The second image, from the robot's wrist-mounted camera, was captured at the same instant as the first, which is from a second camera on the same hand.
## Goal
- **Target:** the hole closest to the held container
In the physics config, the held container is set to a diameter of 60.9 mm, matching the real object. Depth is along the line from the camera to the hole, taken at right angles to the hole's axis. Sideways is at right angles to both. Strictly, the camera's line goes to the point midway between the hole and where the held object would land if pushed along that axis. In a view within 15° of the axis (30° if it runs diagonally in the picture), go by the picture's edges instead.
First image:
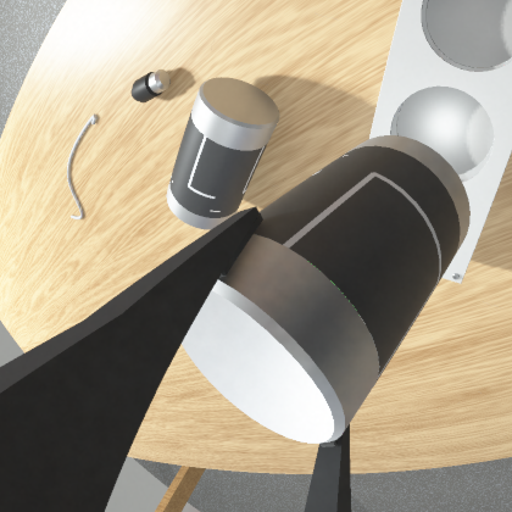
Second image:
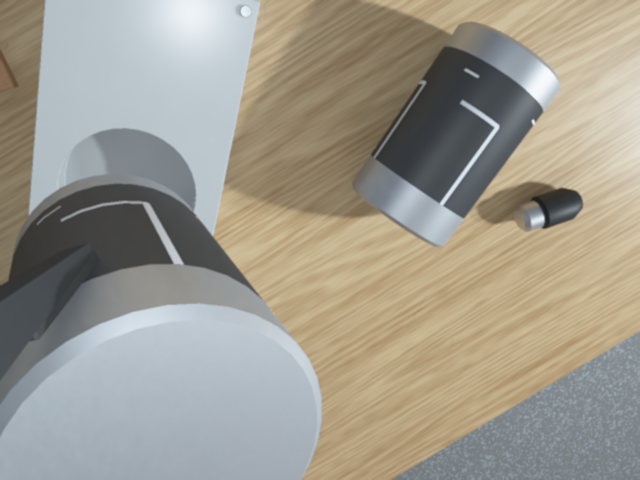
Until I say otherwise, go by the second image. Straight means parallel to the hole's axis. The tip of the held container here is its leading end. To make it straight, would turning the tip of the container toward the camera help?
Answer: Yes
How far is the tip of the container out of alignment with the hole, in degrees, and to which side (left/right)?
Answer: 11 degrees, left
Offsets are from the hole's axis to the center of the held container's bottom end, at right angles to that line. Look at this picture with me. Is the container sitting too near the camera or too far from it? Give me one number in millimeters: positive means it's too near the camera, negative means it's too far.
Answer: +5 mm
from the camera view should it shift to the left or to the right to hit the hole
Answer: to the left
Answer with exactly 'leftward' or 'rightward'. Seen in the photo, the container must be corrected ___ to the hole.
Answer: leftward
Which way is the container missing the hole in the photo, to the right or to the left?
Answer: It's missing it to the right.
